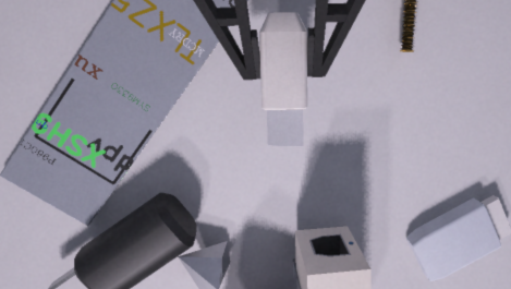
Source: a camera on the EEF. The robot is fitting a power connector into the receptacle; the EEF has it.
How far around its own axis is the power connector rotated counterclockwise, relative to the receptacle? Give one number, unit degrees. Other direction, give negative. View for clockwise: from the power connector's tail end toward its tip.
-6
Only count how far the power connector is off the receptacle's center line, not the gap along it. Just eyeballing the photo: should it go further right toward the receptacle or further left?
It should go further right.
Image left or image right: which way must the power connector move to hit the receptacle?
Image right
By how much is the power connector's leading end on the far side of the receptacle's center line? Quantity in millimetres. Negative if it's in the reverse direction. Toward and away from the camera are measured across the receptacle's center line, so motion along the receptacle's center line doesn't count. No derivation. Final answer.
-5.0
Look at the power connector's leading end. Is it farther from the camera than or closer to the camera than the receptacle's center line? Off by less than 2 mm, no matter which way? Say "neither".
Closer
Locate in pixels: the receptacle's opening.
x=328, y=245
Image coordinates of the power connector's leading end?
x=285, y=141
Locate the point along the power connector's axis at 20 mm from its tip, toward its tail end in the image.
x=284, y=86
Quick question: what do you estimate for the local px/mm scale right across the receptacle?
2.5
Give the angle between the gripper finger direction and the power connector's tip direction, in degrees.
49
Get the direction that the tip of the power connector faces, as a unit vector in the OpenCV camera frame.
[0.02, 0.97, 0.25]
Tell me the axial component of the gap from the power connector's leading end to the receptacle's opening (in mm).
45.0
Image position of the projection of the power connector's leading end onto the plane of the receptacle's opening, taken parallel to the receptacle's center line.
x=289, y=252
